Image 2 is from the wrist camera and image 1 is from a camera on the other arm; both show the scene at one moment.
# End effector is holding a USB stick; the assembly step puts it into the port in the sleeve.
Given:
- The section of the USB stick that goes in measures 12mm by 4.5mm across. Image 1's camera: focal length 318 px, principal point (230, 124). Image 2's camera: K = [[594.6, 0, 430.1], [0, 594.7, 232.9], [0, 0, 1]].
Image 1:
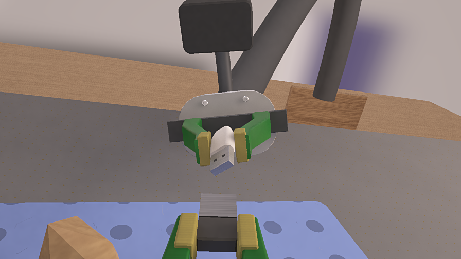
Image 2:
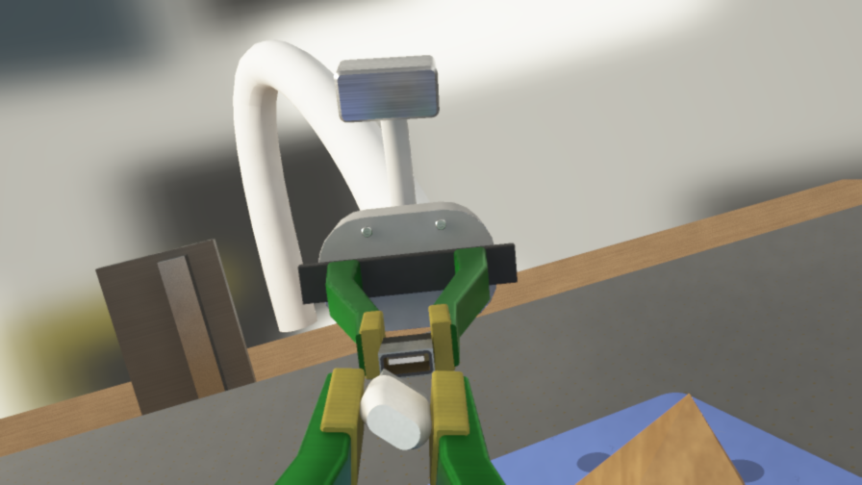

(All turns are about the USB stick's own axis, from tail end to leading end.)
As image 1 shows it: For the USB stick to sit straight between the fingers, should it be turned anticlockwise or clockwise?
clockwise
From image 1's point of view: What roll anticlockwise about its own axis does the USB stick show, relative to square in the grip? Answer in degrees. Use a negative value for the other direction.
29.8
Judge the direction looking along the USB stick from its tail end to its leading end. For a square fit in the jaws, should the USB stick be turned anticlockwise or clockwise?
anticlockwise
